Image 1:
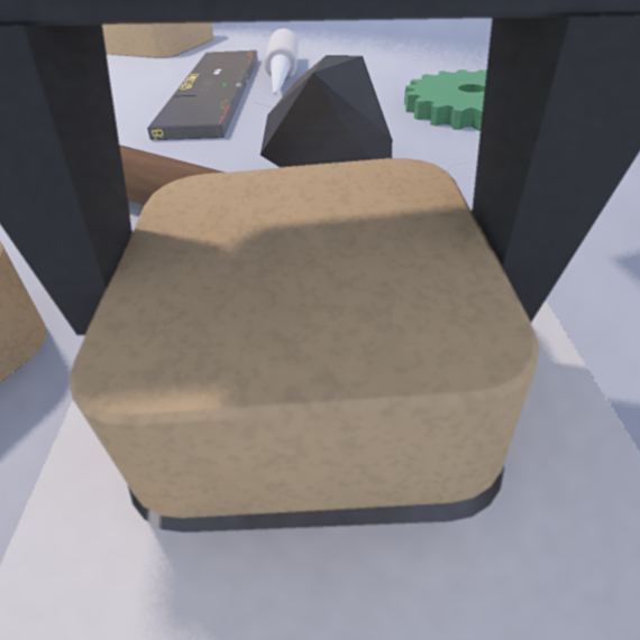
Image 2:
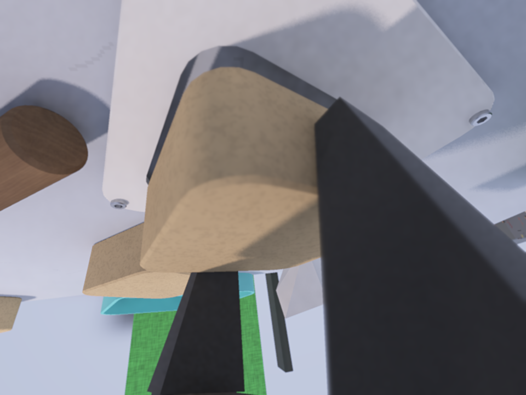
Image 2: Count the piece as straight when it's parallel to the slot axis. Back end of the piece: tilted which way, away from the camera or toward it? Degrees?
Away from the camera, 2°

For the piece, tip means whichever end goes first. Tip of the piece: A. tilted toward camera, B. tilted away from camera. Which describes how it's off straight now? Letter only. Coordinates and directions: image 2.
A
